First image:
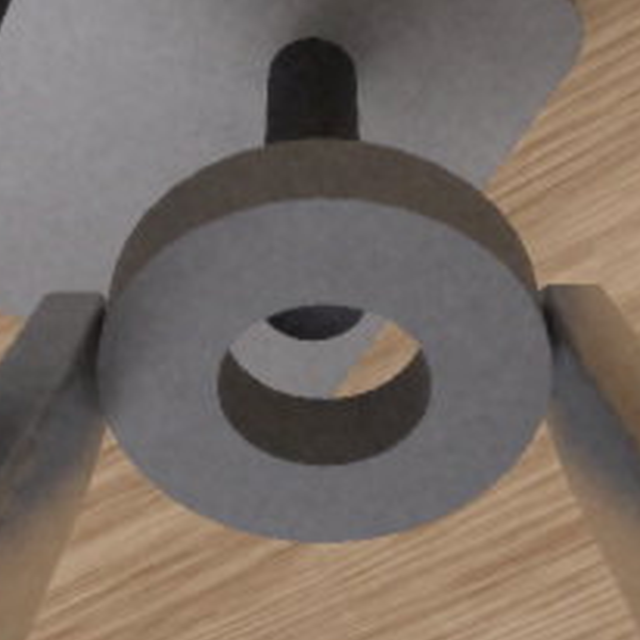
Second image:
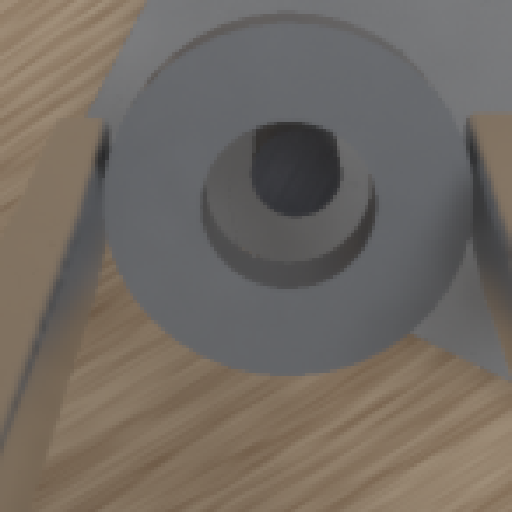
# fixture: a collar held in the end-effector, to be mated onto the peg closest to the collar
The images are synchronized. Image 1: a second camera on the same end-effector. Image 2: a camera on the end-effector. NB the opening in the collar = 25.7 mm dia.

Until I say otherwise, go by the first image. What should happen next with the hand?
It's lined up and straight, so guide it straight on.
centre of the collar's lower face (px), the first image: (323, 322)
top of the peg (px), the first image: (312, 298)
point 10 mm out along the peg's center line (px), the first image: (313, 348)
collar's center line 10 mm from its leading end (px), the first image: (324, 375)
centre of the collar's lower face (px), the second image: (288, 184)
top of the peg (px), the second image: (296, 174)
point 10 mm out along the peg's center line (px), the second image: (297, 190)
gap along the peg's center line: 5.4 mm
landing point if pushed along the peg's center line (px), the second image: (288, 176)
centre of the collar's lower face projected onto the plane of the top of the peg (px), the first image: (323, 296)
